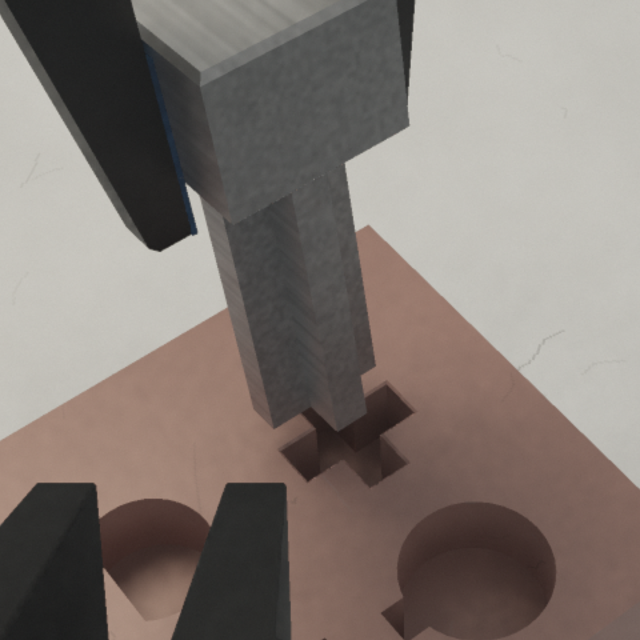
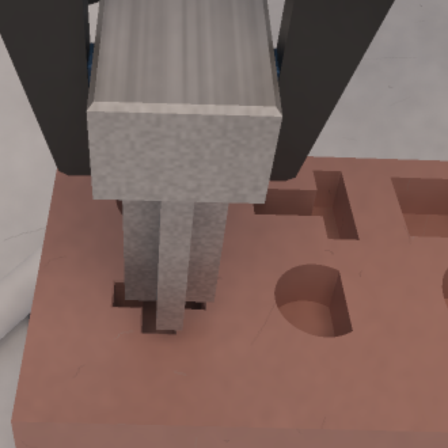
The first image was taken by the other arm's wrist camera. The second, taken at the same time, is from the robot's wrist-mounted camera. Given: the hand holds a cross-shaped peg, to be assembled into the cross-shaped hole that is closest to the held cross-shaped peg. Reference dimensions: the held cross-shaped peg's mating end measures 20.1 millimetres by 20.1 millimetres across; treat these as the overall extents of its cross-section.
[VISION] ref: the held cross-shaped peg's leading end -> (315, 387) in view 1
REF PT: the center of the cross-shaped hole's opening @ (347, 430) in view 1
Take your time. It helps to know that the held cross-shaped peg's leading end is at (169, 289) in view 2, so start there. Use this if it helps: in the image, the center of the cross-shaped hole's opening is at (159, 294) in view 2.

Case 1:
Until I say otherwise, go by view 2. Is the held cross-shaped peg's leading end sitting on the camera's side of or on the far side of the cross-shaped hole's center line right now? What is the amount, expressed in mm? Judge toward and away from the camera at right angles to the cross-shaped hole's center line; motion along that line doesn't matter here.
5.1 mm to the camera's side
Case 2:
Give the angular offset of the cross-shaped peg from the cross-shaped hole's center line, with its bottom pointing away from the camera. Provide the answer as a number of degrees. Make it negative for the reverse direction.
+8
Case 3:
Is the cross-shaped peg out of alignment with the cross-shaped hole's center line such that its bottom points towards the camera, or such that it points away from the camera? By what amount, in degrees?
8° away
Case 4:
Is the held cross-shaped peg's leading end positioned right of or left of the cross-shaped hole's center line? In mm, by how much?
2.4 mm right
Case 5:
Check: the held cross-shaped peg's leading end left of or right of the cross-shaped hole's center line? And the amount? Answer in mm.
2.4 mm right
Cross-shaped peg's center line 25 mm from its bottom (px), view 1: (291, 271)
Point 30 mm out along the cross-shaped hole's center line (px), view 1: (339, 314)
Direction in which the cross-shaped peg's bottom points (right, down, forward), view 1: [0.08, 0.62, 0.78]
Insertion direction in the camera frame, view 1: [0.00, 0.52, 0.85]
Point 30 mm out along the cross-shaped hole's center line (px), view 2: (163, 205)
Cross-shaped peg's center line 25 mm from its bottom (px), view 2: (173, 225)
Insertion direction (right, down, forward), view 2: [-0.04, 0.77, 0.63]
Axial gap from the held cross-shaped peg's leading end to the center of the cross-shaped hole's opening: 8.2 mm
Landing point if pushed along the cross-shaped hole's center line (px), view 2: (168, 312)
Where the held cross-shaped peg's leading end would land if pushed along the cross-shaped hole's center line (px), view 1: (318, 417)
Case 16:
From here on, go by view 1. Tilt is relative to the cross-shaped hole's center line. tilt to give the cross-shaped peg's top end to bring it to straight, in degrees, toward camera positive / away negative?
+7°
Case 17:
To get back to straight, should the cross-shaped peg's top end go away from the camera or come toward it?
Toward
